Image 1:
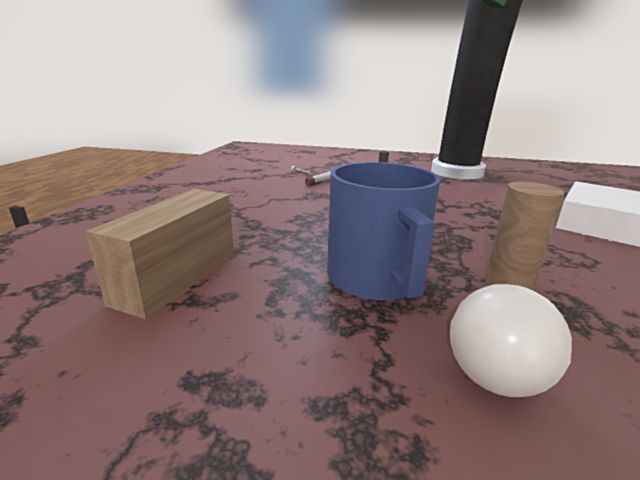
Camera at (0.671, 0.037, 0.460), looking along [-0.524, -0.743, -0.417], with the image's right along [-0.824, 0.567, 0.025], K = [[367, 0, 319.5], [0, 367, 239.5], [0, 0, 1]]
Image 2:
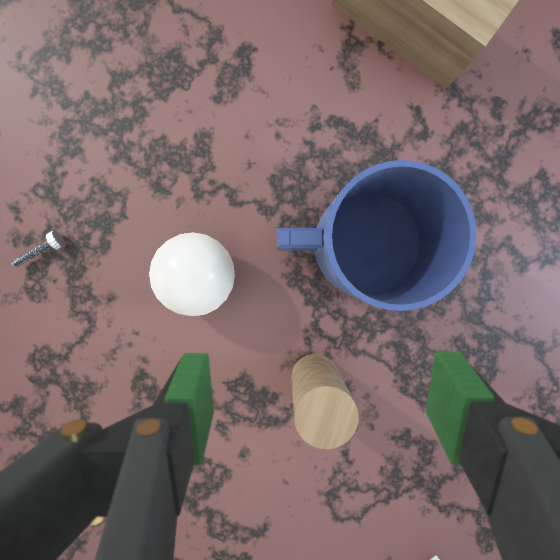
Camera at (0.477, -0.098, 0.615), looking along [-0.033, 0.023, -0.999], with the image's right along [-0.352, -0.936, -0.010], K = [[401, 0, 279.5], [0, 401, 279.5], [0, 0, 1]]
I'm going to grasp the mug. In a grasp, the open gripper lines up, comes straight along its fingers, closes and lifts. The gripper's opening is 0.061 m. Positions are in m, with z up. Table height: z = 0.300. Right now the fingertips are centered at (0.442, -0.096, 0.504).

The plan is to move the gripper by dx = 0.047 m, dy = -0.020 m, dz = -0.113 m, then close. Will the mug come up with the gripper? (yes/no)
no

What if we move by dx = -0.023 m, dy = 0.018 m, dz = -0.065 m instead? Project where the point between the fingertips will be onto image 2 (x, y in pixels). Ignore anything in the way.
(286, 402)

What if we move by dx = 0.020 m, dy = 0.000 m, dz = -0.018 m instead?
(293, 309)

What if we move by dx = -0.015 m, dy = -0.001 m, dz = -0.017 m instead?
(333, 409)
